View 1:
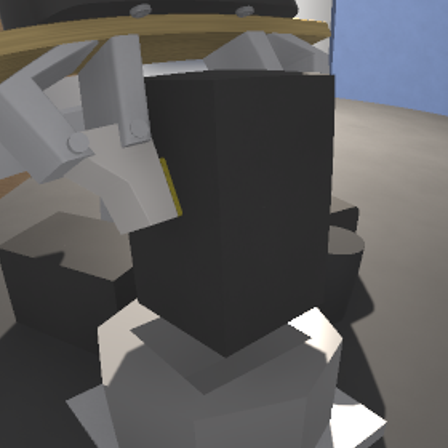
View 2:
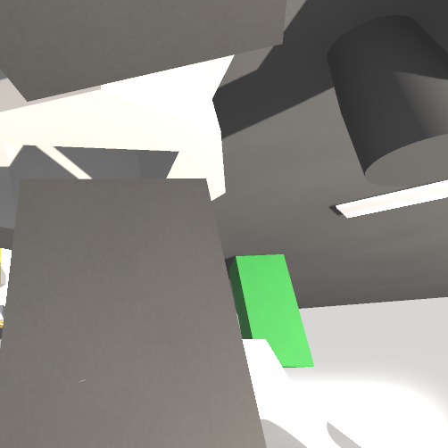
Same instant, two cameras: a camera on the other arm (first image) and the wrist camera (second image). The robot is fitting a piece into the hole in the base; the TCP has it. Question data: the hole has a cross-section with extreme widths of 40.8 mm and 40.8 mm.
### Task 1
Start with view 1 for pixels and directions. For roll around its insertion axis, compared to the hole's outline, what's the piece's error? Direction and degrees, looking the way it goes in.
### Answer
Counterclockwise 4.3°
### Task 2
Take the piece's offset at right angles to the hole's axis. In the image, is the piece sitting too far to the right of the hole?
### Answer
Yes
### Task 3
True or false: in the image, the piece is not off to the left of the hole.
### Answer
True
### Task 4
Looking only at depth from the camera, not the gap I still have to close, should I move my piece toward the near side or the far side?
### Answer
Toward the near side.
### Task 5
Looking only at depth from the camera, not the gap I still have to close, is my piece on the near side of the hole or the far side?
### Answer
It's on the far side.
